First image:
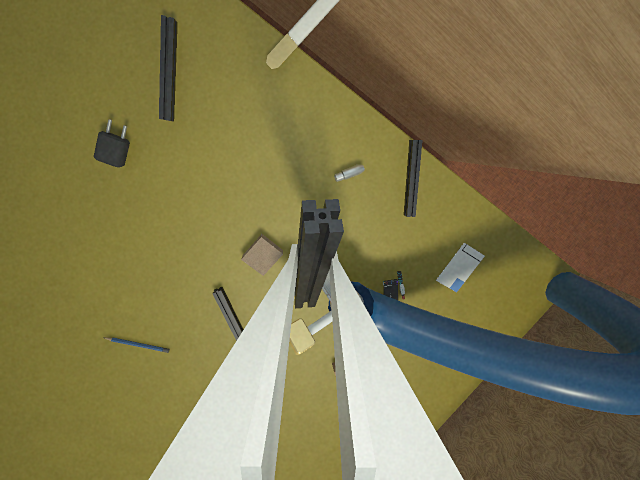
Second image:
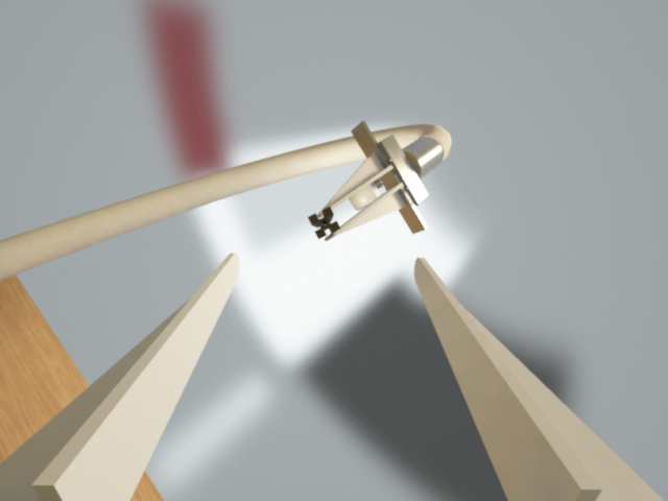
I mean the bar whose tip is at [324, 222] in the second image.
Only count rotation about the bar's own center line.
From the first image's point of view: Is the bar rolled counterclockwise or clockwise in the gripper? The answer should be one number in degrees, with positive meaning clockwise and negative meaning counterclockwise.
-7
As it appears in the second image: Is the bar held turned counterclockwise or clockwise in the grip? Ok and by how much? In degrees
Clockwise, 7 deg
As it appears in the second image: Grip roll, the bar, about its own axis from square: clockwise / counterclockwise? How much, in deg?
Clockwise, 7 deg
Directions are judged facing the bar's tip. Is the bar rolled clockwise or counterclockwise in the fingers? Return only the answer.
Clockwise
